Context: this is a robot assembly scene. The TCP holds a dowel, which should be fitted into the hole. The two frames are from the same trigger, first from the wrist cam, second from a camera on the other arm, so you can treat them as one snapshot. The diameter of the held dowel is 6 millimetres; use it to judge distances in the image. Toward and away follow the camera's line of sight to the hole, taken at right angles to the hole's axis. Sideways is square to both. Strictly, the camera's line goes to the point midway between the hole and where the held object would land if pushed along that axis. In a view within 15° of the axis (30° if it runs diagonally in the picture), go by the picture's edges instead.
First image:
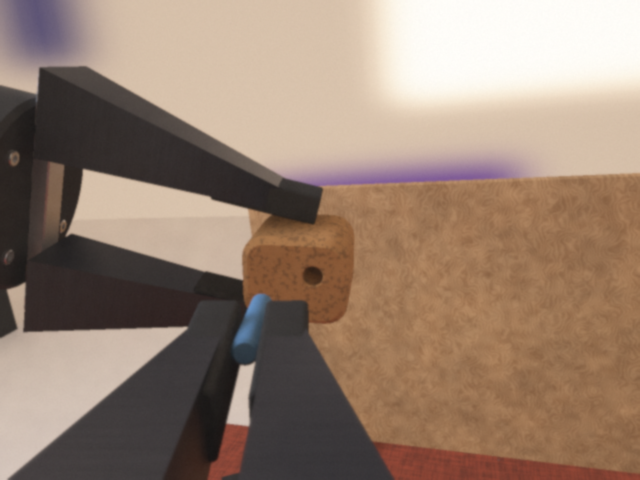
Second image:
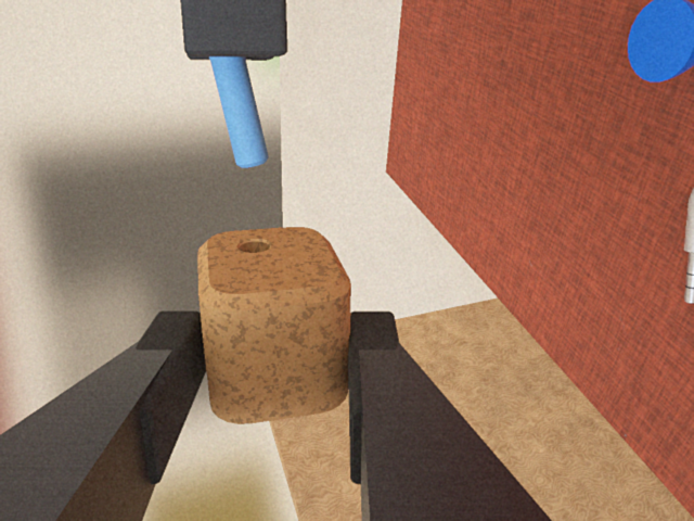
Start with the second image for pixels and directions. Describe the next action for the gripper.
Tilt the dowel's rear end 10.8° right and 7.3° towards the camera, pivoting on its tip. Move the dowel 1 mm left and 11 mm away from the camera. Then push it straight in.

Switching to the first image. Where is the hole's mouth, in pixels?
[312, 276]

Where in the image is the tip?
[262, 303]

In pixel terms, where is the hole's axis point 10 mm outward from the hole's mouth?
[307, 289]

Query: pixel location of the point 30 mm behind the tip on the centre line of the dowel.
[248, 341]

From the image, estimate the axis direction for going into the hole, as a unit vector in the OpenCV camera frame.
[0.14, -0.31, 0.94]

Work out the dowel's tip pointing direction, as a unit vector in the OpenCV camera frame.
[0.00, -0.14, 0.99]

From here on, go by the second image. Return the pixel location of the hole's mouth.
[254, 245]

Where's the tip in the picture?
[253, 164]

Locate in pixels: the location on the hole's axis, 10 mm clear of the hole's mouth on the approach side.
[252, 201]

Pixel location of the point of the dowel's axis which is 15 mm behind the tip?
[233, 80]

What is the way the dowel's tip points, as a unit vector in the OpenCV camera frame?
[0.19, 0.93, 0.33]

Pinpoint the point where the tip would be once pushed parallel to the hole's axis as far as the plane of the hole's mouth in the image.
[258, 268]

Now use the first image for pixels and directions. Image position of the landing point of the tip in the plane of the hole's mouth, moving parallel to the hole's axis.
[277, 274]

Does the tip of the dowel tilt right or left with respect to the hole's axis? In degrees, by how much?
left, 3.4°
